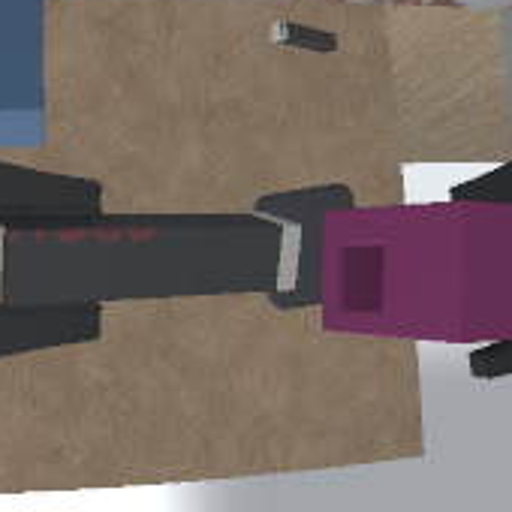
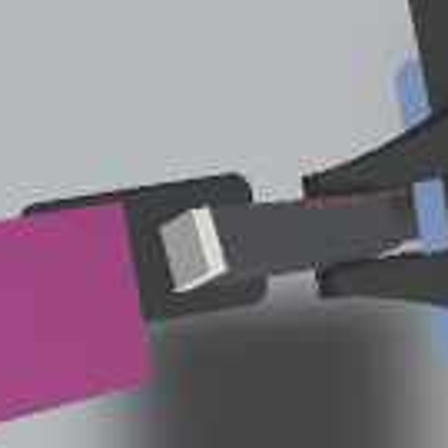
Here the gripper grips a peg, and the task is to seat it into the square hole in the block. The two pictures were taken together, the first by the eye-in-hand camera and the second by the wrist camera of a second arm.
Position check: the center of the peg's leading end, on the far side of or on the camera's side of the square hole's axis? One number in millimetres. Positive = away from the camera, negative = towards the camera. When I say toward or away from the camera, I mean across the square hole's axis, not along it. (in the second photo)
6.7

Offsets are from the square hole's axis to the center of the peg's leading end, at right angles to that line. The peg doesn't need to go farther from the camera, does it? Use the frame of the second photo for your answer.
No, it doesn't.

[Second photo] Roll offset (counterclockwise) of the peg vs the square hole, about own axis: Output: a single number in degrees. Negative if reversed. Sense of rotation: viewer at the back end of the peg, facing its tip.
-13

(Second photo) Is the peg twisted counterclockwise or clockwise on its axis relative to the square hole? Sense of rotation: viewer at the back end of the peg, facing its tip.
Clockwise

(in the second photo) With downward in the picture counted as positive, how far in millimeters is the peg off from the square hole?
-4.4 mm

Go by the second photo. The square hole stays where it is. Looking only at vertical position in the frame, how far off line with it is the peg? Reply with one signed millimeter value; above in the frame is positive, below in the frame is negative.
+4.4 mm

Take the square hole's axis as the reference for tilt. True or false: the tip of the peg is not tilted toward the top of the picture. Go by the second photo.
False

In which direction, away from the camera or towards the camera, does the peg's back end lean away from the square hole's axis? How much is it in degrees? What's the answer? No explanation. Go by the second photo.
0 degrees
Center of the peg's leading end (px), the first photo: (279, 250)
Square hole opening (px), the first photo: (359, 277)
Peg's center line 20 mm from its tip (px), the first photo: (161, 254)
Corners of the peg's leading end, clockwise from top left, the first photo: (265, 212), (301, 225), (294, 289), (259, 273)
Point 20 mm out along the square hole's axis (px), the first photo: (262, 276)
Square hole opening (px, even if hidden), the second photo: (91, 303)
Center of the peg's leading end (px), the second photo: (181, 251)
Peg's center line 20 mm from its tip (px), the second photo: (278, 239)
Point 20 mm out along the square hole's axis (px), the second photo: (208, 277)
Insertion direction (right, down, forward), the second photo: [-0.85, 0.18, -0.49]
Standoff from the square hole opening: 21.6 mm
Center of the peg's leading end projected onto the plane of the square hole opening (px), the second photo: (57, 275)
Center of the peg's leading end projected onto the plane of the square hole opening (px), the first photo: (387, 253)

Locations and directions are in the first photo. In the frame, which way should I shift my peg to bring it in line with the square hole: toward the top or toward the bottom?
bottom

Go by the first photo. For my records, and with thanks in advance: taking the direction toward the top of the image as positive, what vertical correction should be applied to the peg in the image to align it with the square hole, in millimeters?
-4.1 mm
